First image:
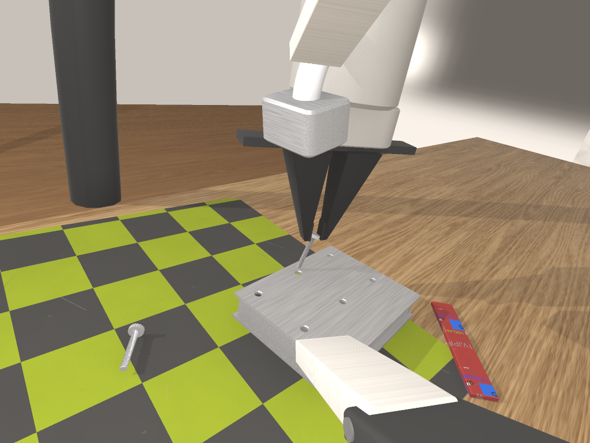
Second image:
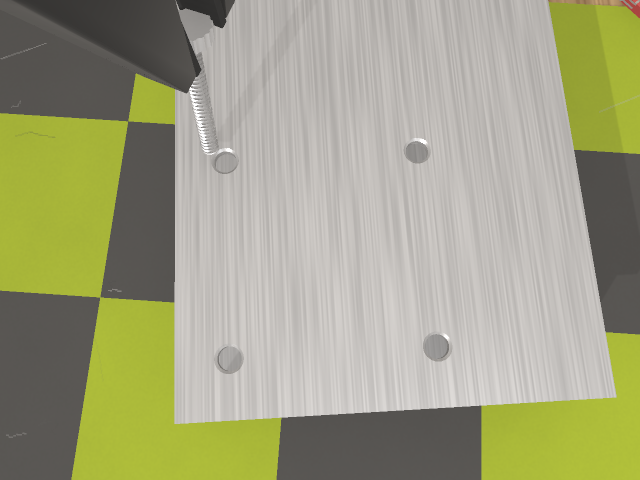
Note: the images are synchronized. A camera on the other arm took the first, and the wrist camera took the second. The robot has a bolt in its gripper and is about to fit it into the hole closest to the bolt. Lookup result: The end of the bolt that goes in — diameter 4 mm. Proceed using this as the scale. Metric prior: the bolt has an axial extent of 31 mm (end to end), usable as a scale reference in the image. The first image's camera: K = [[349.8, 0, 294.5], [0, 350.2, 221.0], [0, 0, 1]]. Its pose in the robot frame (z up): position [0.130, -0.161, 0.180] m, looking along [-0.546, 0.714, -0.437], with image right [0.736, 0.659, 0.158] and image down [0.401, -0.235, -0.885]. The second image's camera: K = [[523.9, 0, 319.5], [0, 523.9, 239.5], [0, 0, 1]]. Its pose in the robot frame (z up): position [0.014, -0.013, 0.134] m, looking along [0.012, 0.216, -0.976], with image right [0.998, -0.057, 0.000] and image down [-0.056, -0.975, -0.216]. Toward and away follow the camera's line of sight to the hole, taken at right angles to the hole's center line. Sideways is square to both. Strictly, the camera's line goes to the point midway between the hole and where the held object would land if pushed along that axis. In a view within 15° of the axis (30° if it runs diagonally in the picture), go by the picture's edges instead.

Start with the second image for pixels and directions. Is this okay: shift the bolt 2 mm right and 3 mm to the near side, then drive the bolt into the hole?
Not yet. Tilt the bolt's top 11.2° left and 17.9° to the near side, pivoting on its bottom. Then make that move, and push it straight in.

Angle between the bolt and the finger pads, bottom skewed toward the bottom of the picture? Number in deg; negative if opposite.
+20.0
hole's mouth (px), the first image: (298, 272)
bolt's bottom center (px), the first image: (298, 267)
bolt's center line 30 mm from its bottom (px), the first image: (314, 234)
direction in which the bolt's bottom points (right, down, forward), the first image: [-0.42, 0.89, 0.18]
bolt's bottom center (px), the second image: (210, 149)
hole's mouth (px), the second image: (225, 161)
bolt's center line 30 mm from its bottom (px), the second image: (186, 30)
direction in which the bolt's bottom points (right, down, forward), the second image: [-0.03, 0.55, 0.83]
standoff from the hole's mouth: 2 mm
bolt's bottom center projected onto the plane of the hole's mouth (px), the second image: (212, 152)
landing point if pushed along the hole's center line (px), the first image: (297, 270)

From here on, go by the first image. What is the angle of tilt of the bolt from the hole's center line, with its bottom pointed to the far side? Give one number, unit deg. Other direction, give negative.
-15.5
